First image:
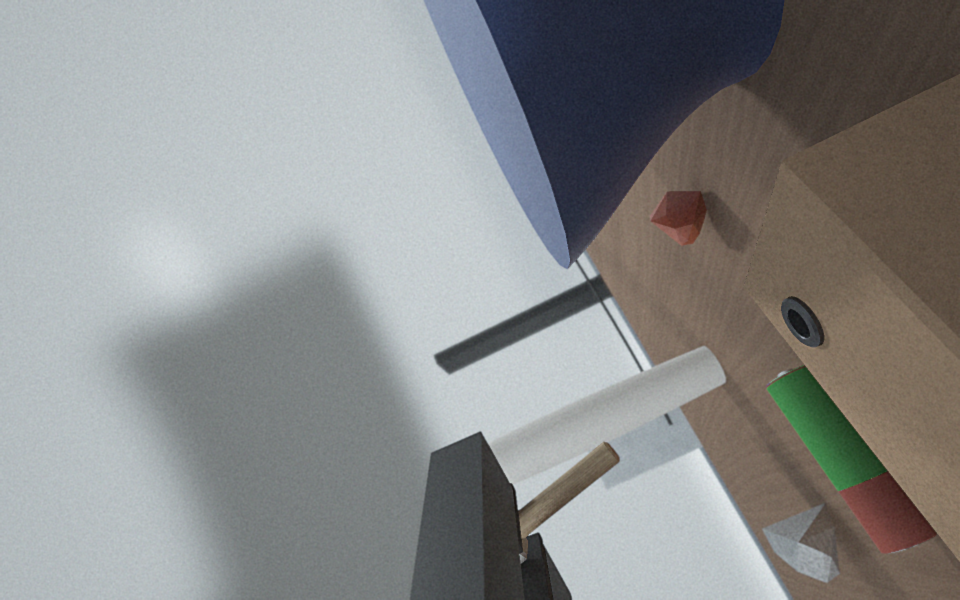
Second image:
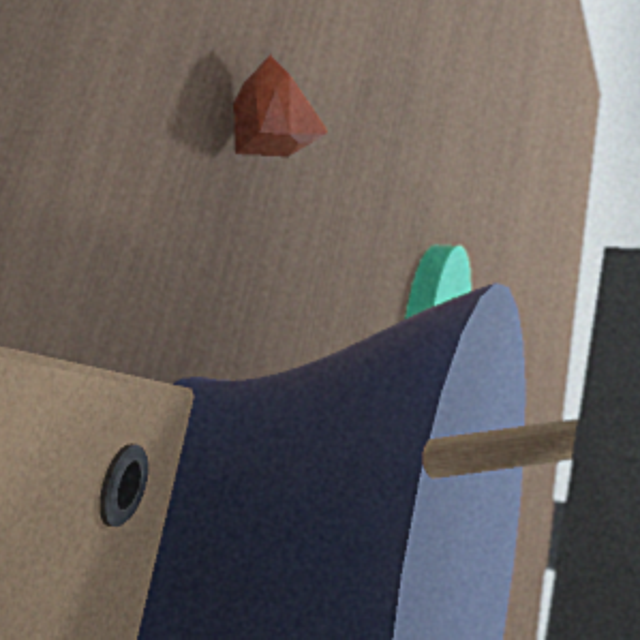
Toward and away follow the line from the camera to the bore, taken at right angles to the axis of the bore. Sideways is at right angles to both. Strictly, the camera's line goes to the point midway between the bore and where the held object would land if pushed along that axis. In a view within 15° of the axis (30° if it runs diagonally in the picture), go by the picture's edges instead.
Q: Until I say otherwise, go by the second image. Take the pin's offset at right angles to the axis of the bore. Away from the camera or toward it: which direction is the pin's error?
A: Toward the camera.
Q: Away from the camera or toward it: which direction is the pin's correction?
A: Away from the camera.
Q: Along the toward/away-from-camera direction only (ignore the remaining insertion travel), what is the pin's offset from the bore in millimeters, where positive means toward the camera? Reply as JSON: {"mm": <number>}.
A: {"mm": 4.9}
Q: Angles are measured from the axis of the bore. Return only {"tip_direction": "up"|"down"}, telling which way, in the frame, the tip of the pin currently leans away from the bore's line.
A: {"tip_direction": "down"}
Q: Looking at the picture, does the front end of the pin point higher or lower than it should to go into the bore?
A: lower
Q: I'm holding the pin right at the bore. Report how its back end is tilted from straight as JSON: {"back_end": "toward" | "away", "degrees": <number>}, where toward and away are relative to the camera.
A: {"back_end": "toward", "degrees": 11.5}
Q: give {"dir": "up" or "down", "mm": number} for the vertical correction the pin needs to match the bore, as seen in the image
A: {"dir": "down", "mm": 5.6}
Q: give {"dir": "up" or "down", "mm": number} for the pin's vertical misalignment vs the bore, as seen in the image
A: {"dir": "up", "mm": 5.6}
